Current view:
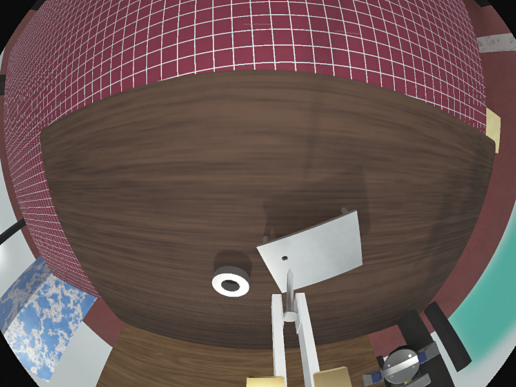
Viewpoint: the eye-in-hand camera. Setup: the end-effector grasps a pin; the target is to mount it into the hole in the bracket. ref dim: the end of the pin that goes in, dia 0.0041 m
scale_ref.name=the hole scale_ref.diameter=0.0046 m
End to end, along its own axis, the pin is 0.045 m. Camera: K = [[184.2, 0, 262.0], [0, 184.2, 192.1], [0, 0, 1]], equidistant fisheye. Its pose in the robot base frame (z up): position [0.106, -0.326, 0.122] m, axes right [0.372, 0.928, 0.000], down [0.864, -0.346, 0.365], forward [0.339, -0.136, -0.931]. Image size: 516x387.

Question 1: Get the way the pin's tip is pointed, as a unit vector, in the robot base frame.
[0.19, 0.06, -0.98]
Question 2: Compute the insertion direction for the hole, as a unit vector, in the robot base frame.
[0.00, 0.00, -1.00]
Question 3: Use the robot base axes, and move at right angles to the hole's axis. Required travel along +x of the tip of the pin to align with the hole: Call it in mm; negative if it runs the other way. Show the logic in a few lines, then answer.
Move right ≈ -2.5 mm, along [0.19, 0.98, 0.00]
Move to the far side ≈ 0.9 mm, along [0.98, -0.19, 0.00]
x: -2.5 × 0.19 + 0.9 × 0.98 = 0.4 mm
Final answer: +0.4
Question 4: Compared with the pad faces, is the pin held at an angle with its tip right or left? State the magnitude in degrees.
7 degrees right
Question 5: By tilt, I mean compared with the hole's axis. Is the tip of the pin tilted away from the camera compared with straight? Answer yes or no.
yes
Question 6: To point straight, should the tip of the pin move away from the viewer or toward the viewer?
toward
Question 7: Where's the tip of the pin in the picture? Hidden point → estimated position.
(289, 268)
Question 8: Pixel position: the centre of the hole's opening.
(284, 258)
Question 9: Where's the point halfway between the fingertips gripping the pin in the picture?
(287, 300)
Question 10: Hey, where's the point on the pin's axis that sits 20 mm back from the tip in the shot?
(290, 287)
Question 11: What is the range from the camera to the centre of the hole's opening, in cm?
14.5 cm
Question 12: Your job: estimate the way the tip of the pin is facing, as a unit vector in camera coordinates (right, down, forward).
[0.12, -0.21, 0.97]
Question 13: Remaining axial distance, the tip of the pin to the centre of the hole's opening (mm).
13.0 mm
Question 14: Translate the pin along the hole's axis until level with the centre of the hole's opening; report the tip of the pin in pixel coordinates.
(287, 257)
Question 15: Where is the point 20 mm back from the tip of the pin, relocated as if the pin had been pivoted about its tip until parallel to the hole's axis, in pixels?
(293, 290)
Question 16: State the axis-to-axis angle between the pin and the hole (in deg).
11
